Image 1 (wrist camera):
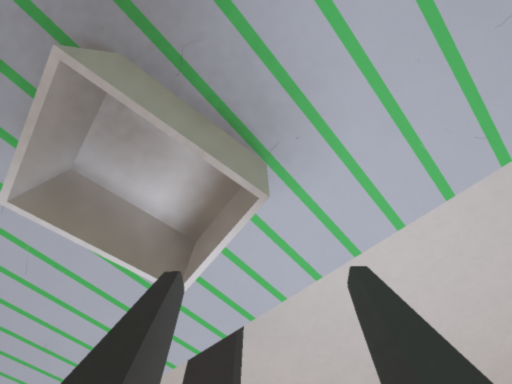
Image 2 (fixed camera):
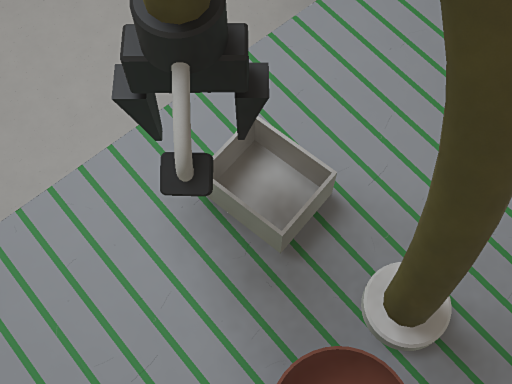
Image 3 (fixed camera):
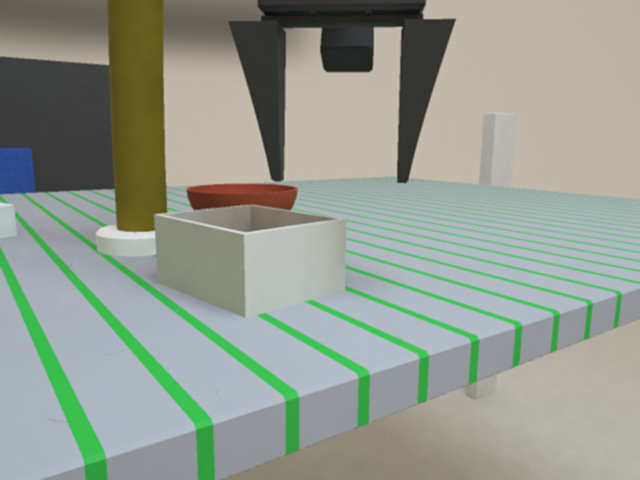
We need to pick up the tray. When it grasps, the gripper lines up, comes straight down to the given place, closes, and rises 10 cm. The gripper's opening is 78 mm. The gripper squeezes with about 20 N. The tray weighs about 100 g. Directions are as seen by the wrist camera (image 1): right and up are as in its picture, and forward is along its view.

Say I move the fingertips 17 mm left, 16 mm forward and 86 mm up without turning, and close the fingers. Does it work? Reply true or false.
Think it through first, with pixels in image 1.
Open fingertips: (160, 109) and (304, 103)
Their height above the table: 32 mm
Way in: a finger hits the tray at (129, 107).
Answer: false
